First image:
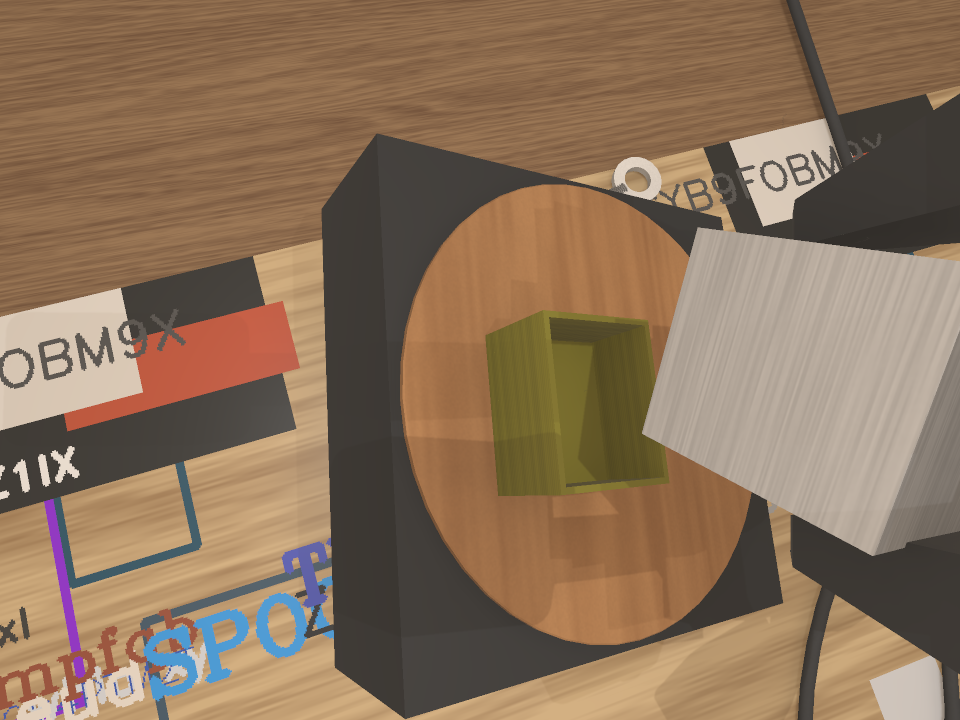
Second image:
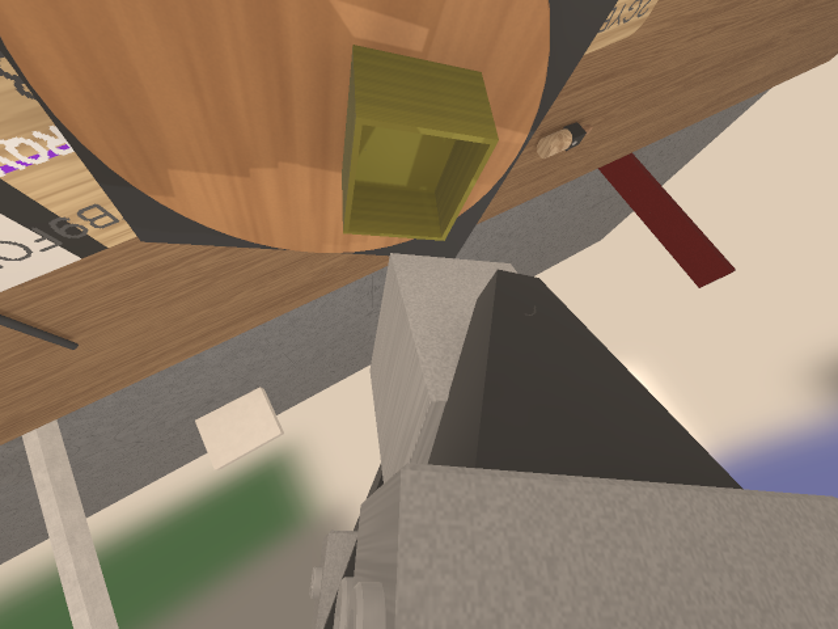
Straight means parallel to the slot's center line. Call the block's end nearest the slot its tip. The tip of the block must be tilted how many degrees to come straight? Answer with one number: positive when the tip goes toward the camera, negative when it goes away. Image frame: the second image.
+27°

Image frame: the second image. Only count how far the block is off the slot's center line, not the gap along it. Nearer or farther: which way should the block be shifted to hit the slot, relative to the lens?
Nearer

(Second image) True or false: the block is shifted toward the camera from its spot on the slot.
False

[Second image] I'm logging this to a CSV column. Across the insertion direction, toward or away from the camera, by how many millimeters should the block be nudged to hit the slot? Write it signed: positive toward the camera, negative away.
6.8

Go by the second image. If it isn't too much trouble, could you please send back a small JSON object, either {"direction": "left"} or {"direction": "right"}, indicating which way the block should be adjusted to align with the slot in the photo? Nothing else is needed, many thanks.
{"direction": "left"}

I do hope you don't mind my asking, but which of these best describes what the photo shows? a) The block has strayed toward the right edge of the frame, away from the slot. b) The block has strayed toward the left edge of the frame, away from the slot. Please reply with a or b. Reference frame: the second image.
a

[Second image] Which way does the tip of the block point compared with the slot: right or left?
Left

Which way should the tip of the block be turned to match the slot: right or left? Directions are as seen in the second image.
Right

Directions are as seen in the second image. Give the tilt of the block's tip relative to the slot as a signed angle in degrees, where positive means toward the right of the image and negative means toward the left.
-8°
